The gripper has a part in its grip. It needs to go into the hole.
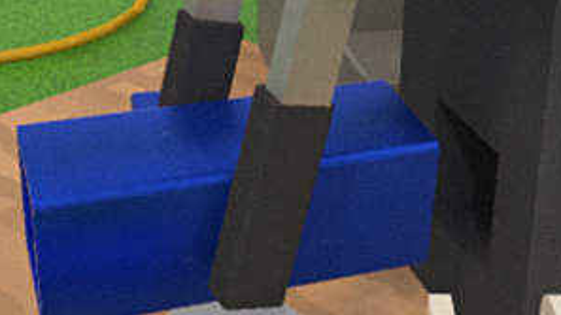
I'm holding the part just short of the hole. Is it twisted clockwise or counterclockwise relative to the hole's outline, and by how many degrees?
Clockwise, 4 degrees.
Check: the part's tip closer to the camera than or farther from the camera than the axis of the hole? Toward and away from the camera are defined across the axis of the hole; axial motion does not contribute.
Closer
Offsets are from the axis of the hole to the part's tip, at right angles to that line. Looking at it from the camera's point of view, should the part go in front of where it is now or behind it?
behind
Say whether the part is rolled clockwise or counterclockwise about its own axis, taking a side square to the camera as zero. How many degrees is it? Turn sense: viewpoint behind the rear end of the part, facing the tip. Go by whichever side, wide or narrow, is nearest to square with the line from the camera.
34° clockwise
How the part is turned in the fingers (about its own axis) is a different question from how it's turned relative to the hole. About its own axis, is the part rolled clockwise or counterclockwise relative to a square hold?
Clockwise
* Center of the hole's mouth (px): [461, 184]
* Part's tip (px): [403, 169]
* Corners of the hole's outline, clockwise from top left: [436, 95], [499, 154], [487, 280], [428, 210]
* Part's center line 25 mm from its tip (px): [292, 186]
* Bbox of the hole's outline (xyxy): [428, 95, 499, 280]
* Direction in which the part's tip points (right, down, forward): [0.94, -0.10, 0.32]
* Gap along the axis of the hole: 17 mm
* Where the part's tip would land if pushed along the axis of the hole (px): [473, 158]
